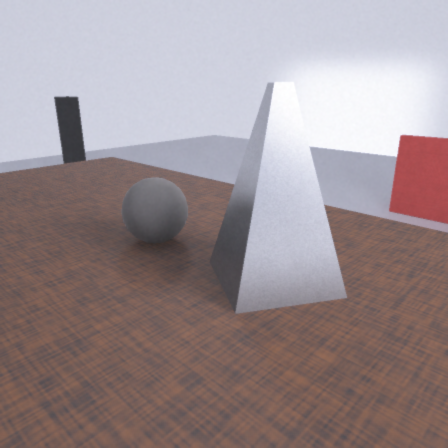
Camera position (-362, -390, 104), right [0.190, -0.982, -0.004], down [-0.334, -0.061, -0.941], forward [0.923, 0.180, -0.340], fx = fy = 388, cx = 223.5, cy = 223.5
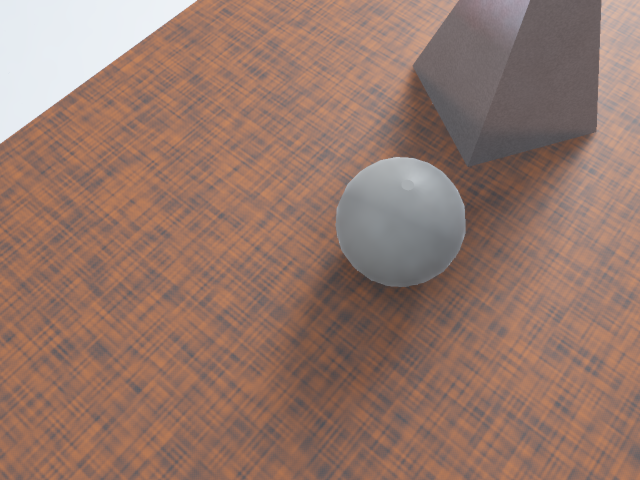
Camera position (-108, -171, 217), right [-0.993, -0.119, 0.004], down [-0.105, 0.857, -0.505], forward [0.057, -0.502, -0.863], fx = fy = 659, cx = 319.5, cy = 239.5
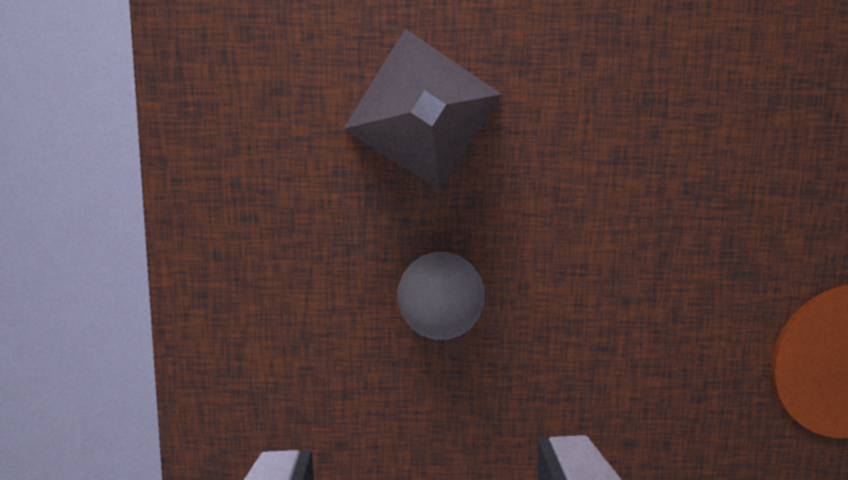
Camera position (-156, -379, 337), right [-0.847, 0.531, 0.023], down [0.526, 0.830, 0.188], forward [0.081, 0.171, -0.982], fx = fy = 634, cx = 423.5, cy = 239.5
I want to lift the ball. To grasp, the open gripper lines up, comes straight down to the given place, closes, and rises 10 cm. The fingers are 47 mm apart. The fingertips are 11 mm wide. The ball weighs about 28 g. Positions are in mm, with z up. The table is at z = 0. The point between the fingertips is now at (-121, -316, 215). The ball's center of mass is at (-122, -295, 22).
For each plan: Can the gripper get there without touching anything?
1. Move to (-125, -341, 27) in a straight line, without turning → Yes.
